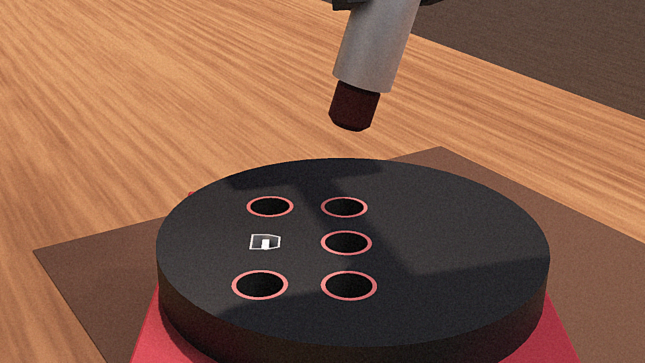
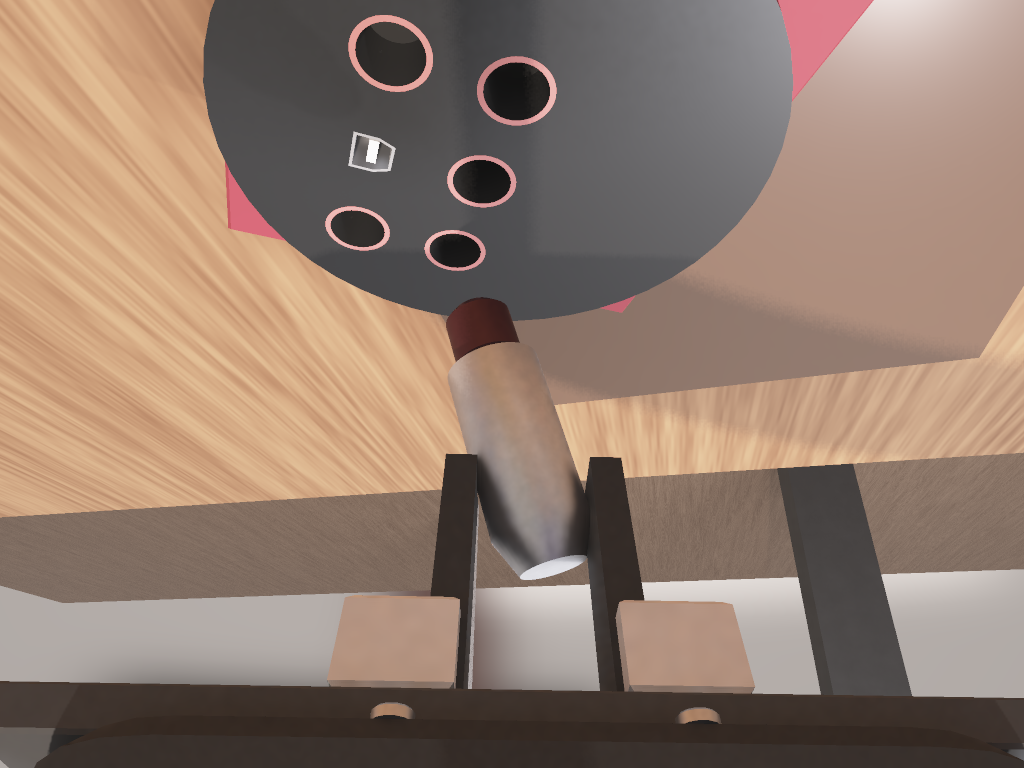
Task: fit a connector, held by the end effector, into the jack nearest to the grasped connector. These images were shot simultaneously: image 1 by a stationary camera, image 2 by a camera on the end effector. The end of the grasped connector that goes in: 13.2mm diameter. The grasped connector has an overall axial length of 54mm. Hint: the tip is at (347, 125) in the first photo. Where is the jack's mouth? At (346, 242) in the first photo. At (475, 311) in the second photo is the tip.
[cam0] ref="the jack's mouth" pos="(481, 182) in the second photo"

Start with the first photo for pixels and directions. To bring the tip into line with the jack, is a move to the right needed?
yes
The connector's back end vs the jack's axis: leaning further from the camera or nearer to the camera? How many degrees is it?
further, 5°
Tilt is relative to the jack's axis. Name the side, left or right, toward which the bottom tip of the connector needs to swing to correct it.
right
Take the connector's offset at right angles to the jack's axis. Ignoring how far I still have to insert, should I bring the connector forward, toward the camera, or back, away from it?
I should bring it forward.
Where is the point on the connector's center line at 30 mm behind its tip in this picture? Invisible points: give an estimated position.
(378, 29)
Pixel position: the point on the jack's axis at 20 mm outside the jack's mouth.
(347, 185)
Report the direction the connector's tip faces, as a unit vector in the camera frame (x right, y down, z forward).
[-0.28, 0.90, 0.33]
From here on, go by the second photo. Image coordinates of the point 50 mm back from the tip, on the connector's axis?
(546, 545)
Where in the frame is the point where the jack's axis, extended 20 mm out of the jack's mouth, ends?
(478, 247)
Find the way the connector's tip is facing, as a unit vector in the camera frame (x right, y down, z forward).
[-0.27, -0.85, 0.46]
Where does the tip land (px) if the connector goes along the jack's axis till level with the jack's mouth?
(481, 175)
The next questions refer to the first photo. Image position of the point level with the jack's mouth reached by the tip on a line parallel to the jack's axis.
(344, 239)
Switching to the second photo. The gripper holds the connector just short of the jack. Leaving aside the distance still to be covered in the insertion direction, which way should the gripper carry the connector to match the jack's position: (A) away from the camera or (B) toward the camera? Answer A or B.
A
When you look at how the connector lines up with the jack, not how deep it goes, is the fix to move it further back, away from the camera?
Yes
